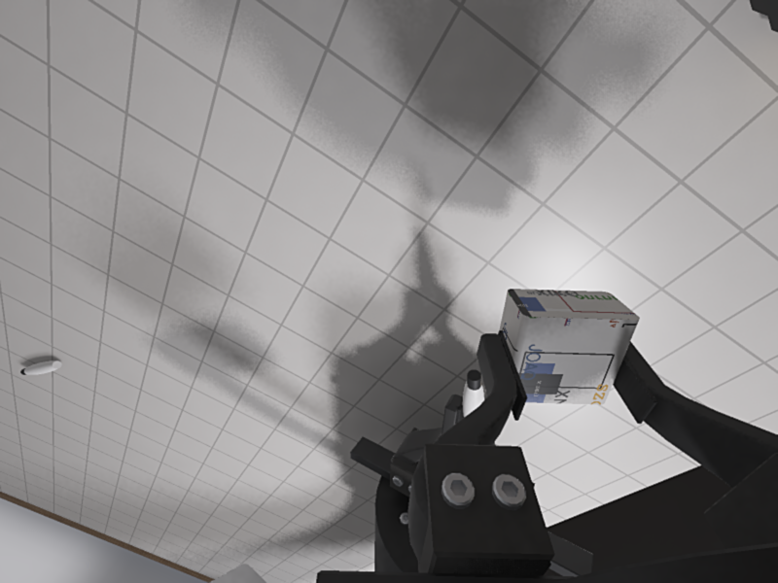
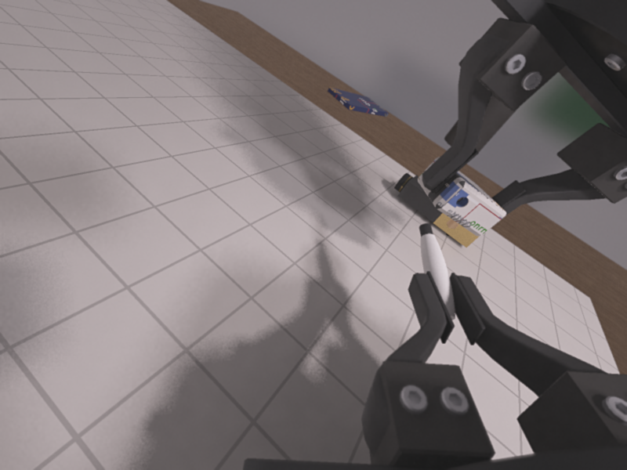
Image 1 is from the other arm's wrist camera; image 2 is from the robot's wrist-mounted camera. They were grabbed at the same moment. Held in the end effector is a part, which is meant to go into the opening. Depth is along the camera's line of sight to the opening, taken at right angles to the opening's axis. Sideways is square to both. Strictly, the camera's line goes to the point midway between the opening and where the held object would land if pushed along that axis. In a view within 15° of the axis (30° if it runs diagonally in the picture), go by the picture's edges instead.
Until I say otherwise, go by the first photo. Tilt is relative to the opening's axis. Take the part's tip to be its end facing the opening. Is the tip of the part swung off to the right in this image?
No.

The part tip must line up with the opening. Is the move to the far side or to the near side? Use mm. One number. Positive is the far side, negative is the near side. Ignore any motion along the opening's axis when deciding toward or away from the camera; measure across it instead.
-10.2

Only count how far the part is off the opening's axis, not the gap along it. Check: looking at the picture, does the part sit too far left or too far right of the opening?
Too far left

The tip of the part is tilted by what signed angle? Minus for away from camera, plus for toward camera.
+20°

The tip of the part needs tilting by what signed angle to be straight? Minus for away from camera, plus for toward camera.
-20°
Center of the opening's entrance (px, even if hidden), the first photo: (519, 390)
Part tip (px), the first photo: (474, 375)
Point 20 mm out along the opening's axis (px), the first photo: (507, 437)
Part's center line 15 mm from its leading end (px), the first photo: (473, 396)
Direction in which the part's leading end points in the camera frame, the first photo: [-0.15, -0.70, -0.70]
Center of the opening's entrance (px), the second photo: (462, 202)
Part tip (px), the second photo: (424, 226)
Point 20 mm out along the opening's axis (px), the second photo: (485, 229)
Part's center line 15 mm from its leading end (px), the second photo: (432, 258)
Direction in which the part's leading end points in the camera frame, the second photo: [0.03, -0.82, 0.57]
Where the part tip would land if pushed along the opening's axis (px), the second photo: (419, 217)
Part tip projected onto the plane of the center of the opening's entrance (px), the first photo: (477, 357)

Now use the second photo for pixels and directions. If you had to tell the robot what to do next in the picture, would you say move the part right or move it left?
I'd say move it right.

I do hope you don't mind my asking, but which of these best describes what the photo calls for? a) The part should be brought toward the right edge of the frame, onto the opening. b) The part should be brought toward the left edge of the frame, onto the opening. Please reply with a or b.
a
